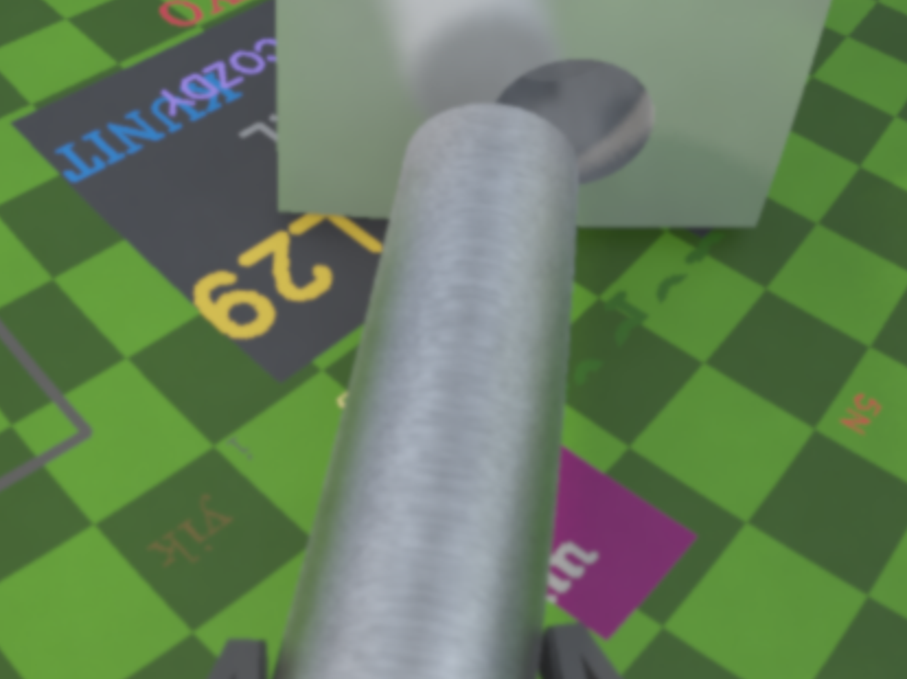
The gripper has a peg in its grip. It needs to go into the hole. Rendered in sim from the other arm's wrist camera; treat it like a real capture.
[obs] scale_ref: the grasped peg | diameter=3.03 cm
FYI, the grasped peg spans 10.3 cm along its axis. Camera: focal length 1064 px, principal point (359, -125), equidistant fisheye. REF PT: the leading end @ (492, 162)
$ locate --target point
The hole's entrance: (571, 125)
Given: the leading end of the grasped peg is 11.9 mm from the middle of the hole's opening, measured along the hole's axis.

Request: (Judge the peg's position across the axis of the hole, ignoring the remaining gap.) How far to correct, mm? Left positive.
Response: -14.9 mm

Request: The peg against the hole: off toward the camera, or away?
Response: toward the camera

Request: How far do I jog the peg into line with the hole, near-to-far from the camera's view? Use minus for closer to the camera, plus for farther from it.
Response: +4.1 mm

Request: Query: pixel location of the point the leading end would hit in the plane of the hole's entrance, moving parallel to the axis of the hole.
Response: (489, 119)

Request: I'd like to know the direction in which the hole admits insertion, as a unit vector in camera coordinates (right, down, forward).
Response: [0.06, -0.45, 0.89]

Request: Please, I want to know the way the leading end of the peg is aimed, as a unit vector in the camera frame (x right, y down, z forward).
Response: [0.19, -0.46, 0.87]

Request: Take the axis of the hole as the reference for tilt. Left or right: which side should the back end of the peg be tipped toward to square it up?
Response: Right

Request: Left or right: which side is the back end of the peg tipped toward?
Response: Left

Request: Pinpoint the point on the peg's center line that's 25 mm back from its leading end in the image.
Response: (477, 268)

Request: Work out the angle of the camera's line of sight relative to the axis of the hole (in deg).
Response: 41

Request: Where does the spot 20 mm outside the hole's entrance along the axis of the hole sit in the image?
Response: (583, 200)

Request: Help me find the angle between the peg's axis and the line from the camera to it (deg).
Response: 43
